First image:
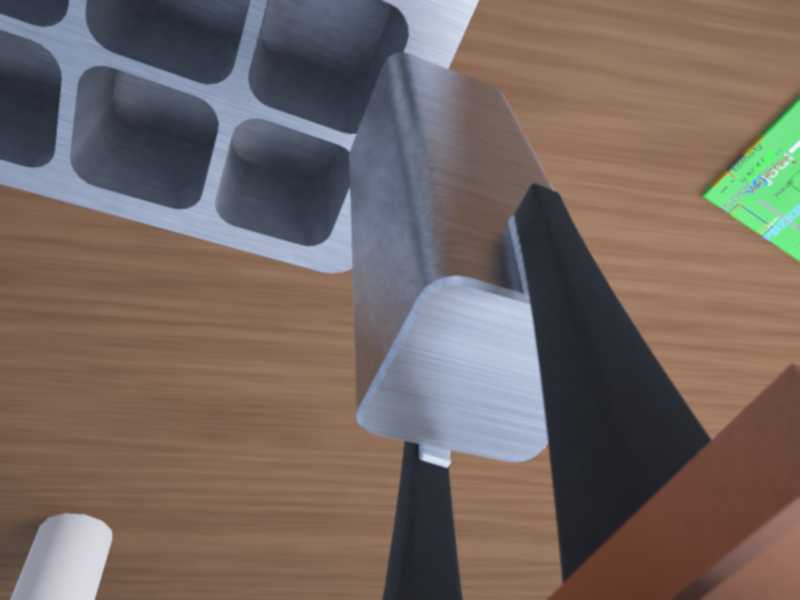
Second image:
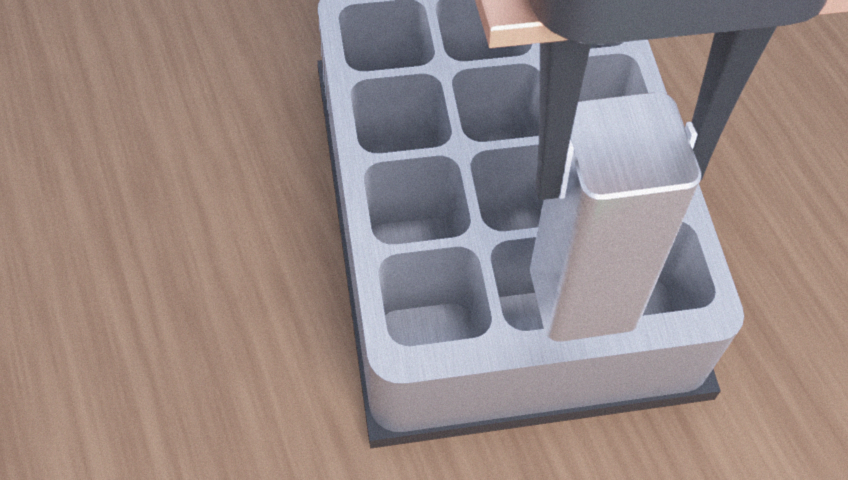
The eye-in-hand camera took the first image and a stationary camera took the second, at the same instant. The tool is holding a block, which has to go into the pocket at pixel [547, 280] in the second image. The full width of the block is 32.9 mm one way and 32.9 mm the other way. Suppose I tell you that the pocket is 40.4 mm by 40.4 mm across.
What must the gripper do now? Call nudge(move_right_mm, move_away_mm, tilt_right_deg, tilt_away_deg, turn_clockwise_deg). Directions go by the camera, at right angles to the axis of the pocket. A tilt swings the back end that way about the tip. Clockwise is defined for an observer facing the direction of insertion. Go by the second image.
nudge(-14.1, 21.7, 1, 0, 0)
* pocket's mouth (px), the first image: (327, 57)
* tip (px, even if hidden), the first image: (425, 129)
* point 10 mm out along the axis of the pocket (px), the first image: (327, 69)
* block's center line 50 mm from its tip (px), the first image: (452, 237)
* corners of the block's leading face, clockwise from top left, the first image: (392, 49), (507, 95), (454, 198), (347, 162)
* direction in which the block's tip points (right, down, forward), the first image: [-0.07, -0.63, 0.77]
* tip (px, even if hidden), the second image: (583, 295)
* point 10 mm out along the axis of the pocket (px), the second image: (550, 268)
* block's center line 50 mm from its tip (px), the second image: (606, 219)
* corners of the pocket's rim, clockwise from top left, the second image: (486, 242), (585, 230), (610, 320), (506, 333)
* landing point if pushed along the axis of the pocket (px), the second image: (567, 339)
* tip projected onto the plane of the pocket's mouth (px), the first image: (411, 82)
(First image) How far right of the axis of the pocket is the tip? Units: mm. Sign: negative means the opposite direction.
23.5
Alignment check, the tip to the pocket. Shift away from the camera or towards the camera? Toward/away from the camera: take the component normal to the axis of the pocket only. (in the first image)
towards
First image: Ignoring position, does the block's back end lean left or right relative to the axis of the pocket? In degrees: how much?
left, 1°
